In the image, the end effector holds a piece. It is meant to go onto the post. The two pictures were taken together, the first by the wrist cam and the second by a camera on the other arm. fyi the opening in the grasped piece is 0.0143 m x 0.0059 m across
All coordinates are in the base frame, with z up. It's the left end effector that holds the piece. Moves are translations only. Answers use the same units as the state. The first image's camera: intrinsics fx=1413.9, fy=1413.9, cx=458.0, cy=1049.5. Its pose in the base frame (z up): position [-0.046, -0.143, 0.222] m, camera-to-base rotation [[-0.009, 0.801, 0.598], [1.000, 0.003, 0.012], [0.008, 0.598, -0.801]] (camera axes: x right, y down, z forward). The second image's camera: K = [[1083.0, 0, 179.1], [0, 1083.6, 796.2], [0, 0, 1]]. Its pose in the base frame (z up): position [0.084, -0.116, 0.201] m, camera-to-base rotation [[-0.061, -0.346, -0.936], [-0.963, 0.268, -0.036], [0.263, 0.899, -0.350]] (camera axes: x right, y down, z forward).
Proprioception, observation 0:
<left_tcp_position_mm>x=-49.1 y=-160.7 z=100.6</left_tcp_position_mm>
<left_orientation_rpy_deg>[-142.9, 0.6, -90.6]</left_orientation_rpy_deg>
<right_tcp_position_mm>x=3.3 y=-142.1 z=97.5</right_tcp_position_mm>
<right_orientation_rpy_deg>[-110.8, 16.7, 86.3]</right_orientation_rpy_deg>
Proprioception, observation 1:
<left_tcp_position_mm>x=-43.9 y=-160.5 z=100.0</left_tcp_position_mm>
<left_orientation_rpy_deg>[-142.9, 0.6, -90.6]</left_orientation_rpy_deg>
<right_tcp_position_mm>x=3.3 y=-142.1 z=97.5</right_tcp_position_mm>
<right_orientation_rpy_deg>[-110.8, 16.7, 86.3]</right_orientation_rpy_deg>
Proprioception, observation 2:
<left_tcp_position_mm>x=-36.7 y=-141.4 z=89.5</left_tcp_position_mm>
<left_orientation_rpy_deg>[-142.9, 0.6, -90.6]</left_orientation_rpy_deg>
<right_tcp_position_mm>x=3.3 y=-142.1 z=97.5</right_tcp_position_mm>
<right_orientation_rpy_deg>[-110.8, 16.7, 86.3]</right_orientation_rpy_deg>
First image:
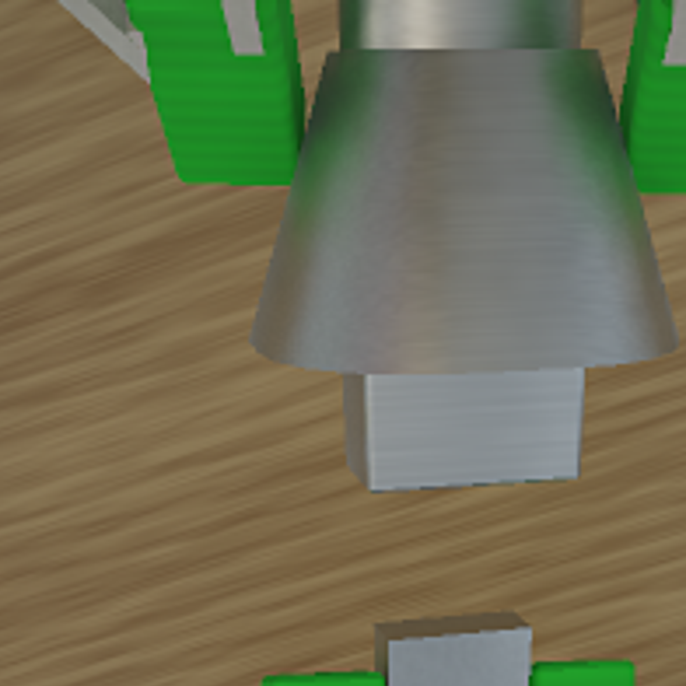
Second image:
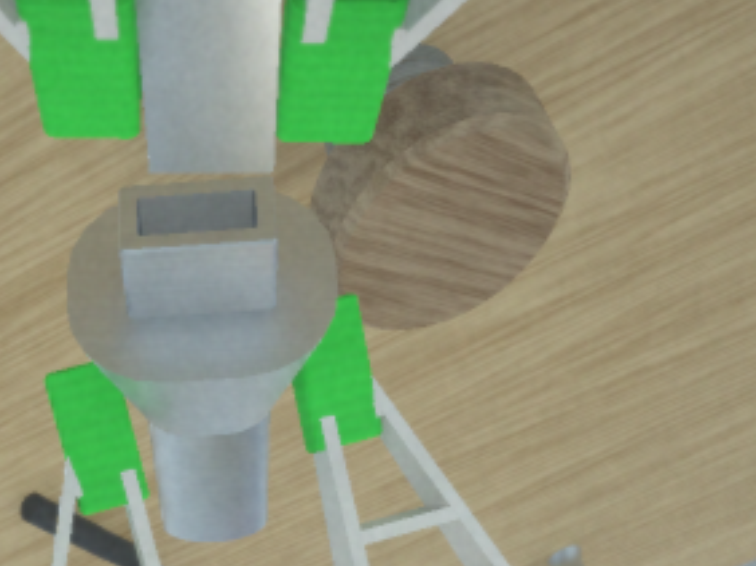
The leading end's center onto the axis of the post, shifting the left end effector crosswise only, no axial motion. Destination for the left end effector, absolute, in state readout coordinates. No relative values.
x=-36.8 y=-142.0 z=94.8
